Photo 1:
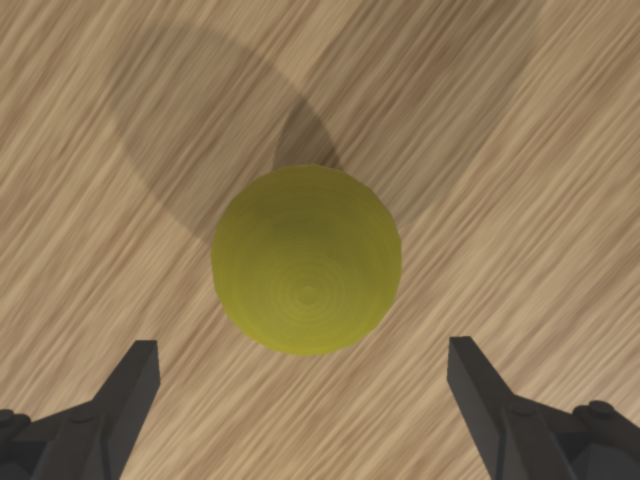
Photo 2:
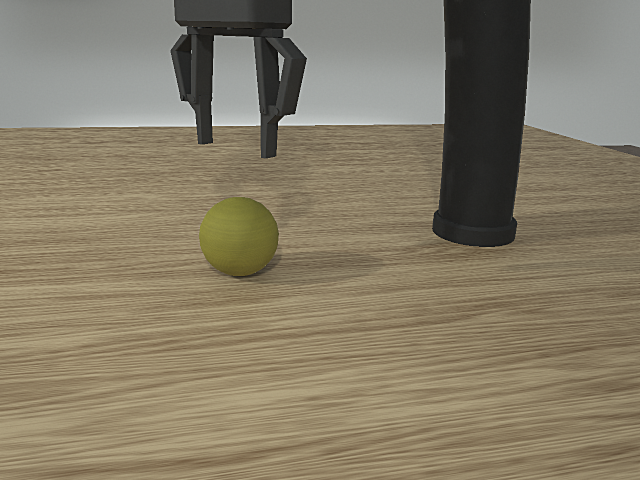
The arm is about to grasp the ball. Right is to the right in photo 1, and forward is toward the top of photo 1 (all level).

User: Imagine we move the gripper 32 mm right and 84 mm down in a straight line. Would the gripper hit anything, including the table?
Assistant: Yes.
